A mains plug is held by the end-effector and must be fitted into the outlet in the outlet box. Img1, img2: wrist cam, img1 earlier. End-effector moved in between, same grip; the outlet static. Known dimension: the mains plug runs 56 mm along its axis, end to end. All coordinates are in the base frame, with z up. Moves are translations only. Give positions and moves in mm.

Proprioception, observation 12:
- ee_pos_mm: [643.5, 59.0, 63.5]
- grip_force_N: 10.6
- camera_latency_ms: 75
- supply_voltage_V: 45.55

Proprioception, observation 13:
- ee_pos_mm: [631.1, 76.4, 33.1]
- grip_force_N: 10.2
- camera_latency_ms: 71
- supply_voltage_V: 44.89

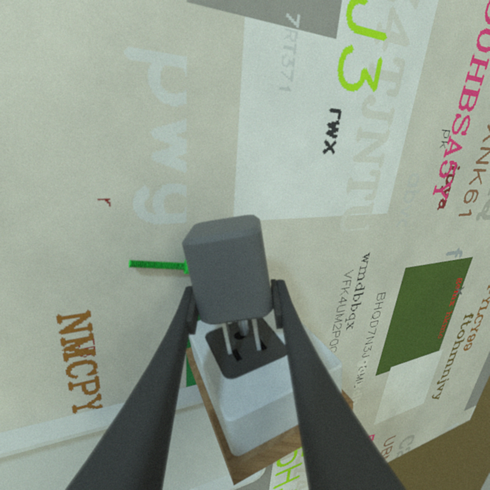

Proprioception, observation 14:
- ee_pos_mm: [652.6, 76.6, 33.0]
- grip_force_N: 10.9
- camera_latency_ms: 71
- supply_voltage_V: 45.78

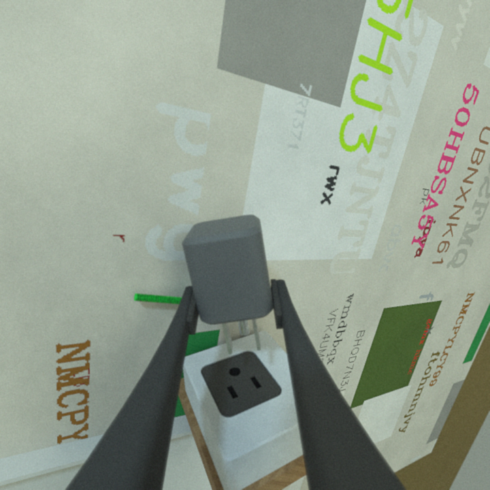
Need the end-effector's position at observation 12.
[643.5, 59.0, 63.5]
